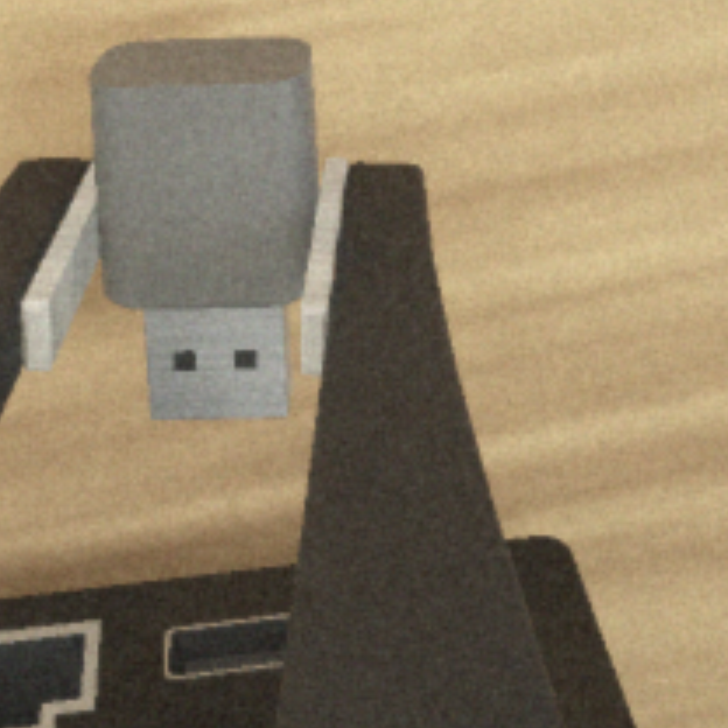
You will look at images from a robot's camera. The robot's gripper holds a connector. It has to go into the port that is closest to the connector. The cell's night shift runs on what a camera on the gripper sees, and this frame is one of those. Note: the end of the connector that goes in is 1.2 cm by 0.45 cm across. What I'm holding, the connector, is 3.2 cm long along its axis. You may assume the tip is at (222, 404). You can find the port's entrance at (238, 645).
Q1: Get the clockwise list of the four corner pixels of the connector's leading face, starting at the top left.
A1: (159, 390), (293, 387), (288, 419), (149, 422)

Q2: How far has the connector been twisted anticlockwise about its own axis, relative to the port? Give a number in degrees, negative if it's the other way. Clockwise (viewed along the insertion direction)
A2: -10

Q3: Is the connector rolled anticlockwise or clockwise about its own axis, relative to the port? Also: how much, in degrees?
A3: clockwise, 10°

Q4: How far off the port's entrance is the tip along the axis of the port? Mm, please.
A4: 24 mm

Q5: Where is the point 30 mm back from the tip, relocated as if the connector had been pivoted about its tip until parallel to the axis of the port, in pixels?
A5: (216, 83)

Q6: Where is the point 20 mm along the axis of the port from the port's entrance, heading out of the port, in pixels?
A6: (235, 447)

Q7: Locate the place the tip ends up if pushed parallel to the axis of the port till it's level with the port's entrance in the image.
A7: (227, 646)

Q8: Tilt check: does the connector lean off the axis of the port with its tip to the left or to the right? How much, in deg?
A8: right, 2°

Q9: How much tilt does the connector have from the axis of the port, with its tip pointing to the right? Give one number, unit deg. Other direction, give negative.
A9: 2

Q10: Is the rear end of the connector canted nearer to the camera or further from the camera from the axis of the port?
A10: further

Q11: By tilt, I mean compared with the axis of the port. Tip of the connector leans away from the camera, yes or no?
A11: No

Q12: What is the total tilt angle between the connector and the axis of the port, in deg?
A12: 3°
